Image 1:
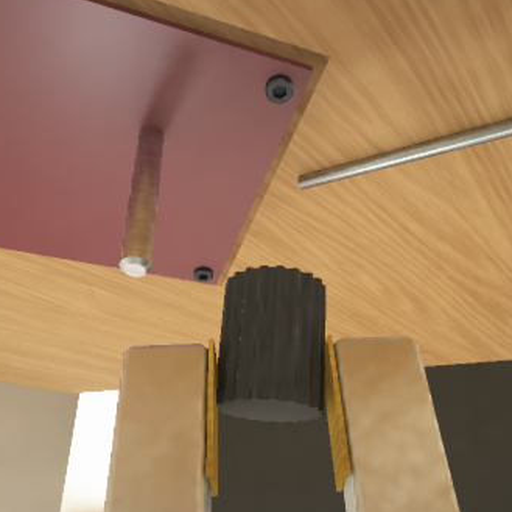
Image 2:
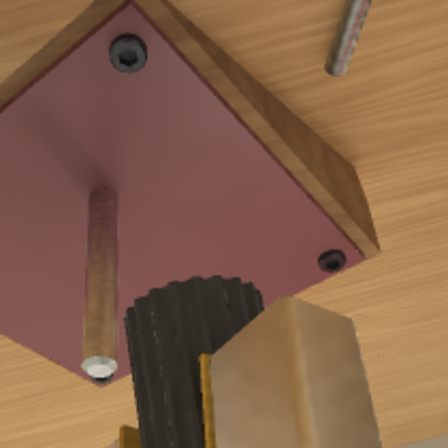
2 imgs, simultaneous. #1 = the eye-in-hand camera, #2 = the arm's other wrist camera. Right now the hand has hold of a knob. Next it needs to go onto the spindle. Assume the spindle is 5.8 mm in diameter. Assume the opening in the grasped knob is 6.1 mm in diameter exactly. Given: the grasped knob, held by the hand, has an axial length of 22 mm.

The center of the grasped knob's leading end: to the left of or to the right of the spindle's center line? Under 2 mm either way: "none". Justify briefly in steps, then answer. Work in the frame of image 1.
Leading end at [275, 288], spindle at [134, 270]
Gap along the axis ≈ 4.6 mm
Pushed straight on, it lands at [274, 268]
Its miss has a component of 139.4 px right
Scale that way ≈ 5.37 px/mm
Offset = 139.4 / 5.37 = 26.0 mm
So: Right
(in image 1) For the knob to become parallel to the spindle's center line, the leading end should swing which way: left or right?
Left
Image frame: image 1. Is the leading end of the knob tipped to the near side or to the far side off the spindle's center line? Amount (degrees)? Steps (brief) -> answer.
If it were straight, the knob would be seen about 54° from end-on
It's seen about 65° from end-on
Its back end leans 65 - 54 = 11° to the far side, so its leading end points to the near side
So: 11° to the near side
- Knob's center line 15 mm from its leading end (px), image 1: [271, 367]
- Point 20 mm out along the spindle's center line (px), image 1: [122, 366]
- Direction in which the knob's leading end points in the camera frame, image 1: [0.07, -0.92, 0.39]
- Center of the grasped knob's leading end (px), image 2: [193, 309]
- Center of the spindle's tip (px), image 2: [99, 370]
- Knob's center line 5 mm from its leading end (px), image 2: [199, 344]
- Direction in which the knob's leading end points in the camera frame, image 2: [-0.15, -0.91, 0.39]
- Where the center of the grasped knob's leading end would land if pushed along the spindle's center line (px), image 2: [191, 282]
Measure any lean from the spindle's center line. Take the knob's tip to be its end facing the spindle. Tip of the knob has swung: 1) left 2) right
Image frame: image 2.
1
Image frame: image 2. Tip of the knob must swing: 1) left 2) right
2
